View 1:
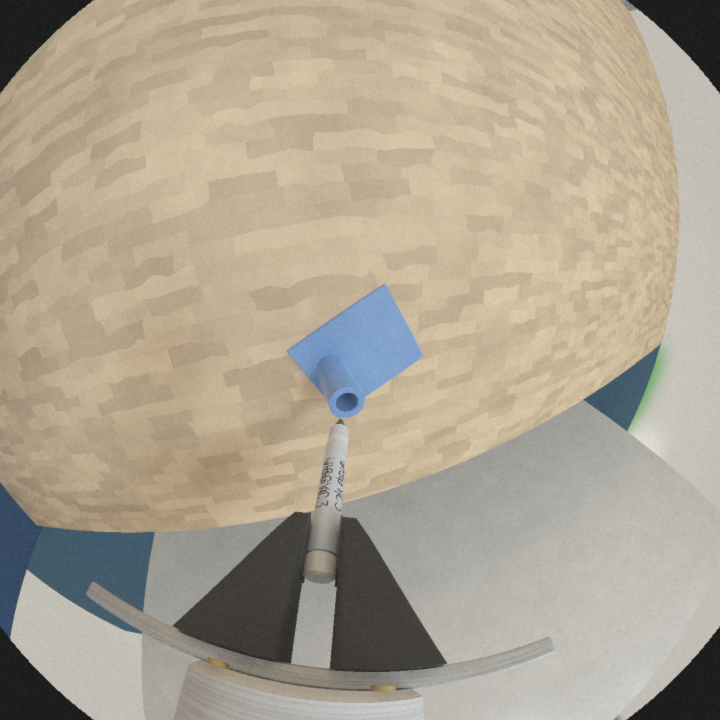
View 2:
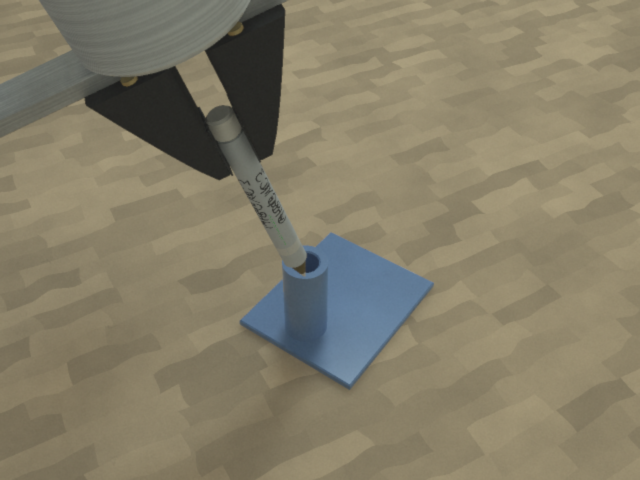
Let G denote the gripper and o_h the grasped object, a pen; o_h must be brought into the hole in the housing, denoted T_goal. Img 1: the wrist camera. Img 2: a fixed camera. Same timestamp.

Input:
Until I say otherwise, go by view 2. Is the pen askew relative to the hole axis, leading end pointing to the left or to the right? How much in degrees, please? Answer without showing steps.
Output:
18° right
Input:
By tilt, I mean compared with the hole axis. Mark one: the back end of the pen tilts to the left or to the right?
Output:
left
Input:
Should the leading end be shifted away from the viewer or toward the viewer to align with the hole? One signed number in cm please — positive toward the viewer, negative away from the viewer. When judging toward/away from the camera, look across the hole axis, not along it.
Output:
-0.98
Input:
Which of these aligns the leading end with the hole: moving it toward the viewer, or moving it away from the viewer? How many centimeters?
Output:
0.98 cm away
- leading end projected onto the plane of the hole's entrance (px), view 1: (340, 416)
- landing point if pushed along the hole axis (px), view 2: (304, 277)
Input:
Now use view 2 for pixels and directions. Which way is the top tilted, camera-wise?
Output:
Toward the camera.
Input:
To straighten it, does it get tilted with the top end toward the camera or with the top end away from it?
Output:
Top away
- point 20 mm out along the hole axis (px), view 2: (304, 230)
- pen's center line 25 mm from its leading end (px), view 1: (337, 445)
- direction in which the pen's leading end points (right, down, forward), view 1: [0.03, -0.38, 0.92]
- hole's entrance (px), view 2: (305, 261)
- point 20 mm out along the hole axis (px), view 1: (356, 424)
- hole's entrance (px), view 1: (347, 403)
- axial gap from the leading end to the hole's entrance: 0.12 cm
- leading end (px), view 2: (304, 275)
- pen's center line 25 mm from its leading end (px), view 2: (286, 240)
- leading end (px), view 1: (341, 418)
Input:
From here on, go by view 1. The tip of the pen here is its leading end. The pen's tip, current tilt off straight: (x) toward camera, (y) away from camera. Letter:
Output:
y
